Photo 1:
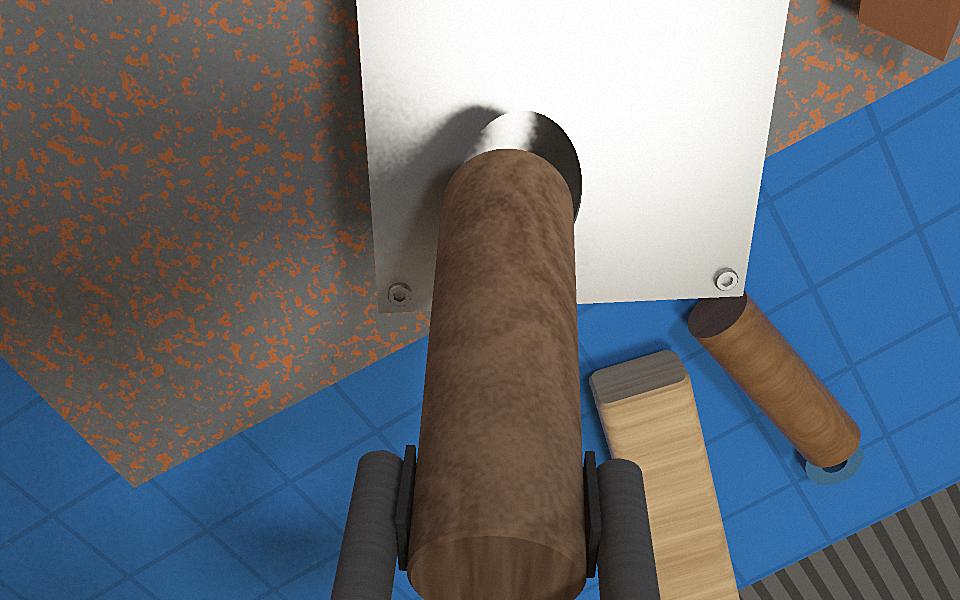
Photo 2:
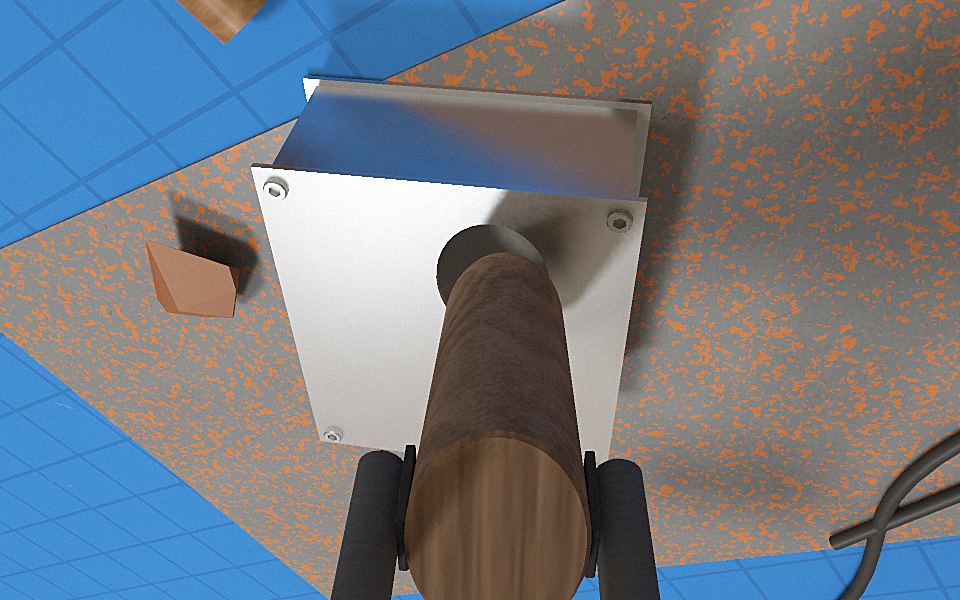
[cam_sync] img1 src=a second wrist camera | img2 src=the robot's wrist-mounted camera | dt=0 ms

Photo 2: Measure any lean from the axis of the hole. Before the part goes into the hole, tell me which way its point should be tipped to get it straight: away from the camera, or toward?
Toward
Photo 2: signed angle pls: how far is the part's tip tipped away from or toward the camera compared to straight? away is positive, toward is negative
+24°
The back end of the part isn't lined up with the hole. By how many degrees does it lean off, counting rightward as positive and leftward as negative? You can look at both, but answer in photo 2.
+4°
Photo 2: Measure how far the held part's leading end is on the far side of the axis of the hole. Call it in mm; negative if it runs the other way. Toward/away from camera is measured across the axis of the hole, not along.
0.0
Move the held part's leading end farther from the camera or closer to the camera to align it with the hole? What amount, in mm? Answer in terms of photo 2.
0.0 mm
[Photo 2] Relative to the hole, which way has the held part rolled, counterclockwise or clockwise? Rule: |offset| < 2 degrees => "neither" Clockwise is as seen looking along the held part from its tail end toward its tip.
neither
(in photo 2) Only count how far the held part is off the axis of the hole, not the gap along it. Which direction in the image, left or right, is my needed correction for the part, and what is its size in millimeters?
Left, 4.9 mm
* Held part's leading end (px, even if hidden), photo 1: (507, 213)
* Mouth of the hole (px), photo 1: (520, 193)
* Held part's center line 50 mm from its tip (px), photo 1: (501, 409)
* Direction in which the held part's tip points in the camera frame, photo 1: [0.04, -0.78, 0.62]
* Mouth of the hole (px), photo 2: (492, 284)
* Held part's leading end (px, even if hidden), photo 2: (503, 327)
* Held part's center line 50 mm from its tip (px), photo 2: (500, 434)
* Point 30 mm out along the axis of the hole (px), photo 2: (472, 373)
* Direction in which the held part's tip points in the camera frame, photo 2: [0.04, -0.37, 0.93]
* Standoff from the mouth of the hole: 13.9 mm
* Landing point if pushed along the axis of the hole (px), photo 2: (511, 288)
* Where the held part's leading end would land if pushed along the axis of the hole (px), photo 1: (500, 190)
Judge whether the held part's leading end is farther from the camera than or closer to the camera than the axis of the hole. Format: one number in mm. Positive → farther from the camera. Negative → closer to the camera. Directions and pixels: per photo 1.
-2.2
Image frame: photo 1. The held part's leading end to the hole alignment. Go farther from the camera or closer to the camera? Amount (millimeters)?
Farther, 2.2 mm
